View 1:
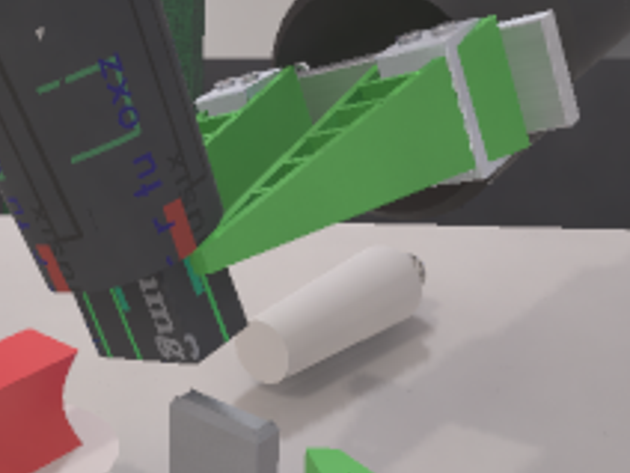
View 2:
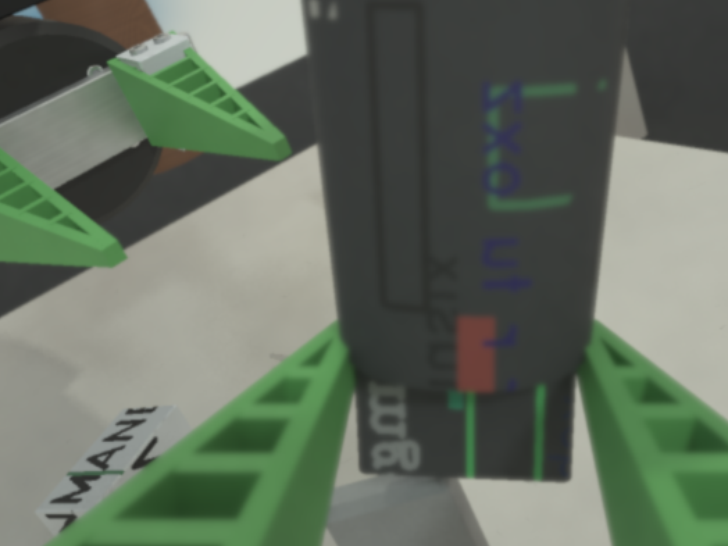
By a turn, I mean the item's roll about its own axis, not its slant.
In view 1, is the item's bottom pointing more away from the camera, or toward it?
Away

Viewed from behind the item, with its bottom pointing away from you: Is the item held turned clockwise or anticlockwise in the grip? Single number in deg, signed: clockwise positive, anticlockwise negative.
+4
